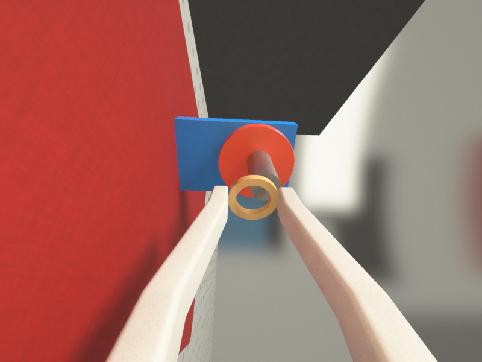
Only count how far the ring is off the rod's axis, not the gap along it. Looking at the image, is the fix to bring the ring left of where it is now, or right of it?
The fix is to bring it right.
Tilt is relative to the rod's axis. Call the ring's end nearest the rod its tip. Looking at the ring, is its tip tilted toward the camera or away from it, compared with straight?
toward
